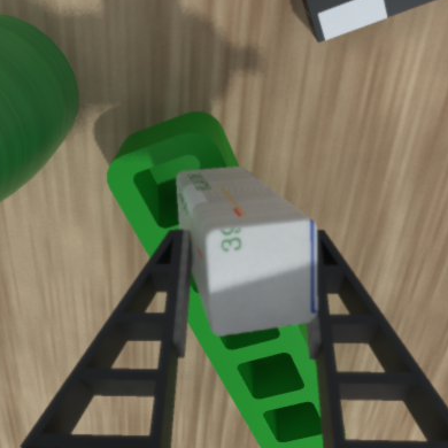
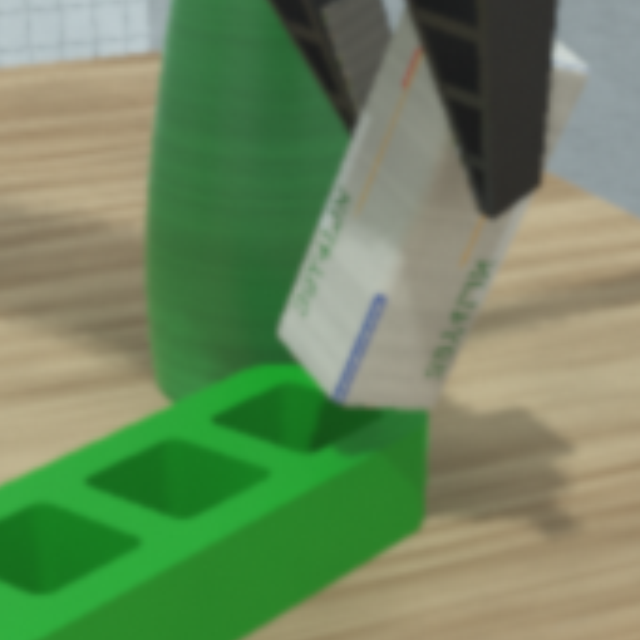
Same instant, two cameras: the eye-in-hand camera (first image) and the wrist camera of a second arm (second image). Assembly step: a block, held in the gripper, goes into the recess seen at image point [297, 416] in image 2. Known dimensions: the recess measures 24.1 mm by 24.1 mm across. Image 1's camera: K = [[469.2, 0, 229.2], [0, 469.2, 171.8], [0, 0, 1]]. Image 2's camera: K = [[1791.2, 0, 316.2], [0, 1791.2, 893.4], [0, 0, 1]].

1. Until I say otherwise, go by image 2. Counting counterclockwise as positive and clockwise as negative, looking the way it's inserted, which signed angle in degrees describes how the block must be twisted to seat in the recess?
21°
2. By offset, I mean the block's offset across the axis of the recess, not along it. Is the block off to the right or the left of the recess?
It's off to the right.
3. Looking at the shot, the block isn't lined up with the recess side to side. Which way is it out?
Right
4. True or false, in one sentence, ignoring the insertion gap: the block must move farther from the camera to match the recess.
True, it must move farther from the camera.
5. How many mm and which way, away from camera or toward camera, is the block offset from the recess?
10 mm toward the camera.
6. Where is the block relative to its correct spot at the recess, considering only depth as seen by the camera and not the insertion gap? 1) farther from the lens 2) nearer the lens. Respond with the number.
2
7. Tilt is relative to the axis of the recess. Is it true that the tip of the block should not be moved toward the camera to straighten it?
No
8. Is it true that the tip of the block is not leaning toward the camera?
Yes
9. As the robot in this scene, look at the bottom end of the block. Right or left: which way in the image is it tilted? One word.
left
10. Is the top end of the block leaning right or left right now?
Right
